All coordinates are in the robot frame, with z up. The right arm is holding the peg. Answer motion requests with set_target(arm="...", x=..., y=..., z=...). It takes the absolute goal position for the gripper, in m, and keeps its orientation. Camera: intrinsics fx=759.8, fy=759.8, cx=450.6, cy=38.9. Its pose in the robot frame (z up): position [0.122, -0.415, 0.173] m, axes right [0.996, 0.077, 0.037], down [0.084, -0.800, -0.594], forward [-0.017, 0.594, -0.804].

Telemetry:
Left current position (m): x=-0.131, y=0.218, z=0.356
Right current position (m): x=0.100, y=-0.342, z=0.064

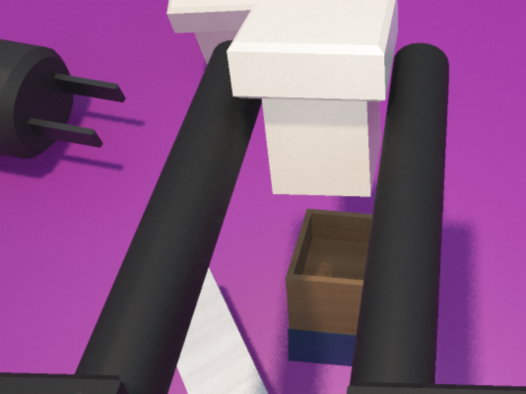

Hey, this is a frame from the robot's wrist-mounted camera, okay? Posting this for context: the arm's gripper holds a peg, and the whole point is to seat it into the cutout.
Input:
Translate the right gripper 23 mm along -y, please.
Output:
set_target(arm="right", x=0.100, y=-0.365, z=0.064)
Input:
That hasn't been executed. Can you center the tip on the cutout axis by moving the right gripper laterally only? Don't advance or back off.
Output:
set_target(arm="right", x=0.100, y=-0.332, z=0.060)
